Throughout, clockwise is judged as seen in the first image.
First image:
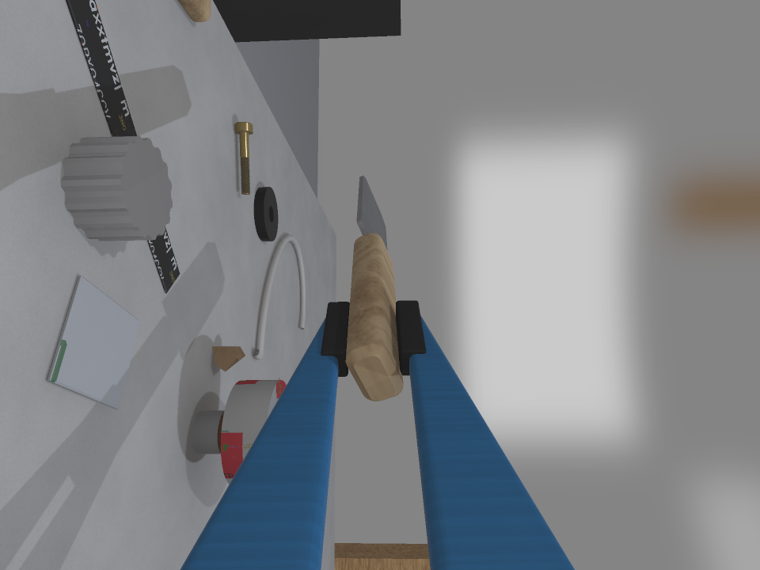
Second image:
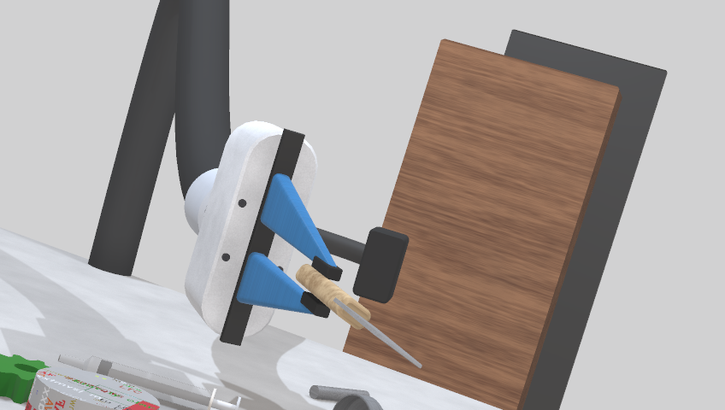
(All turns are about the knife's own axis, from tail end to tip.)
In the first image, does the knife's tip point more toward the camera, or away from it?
Away

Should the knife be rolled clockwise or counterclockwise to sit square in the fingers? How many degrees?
Clockwise, 21 degrees

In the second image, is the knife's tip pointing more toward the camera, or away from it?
Toward

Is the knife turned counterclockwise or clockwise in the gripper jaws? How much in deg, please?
Counterclockwise, 21 degrees
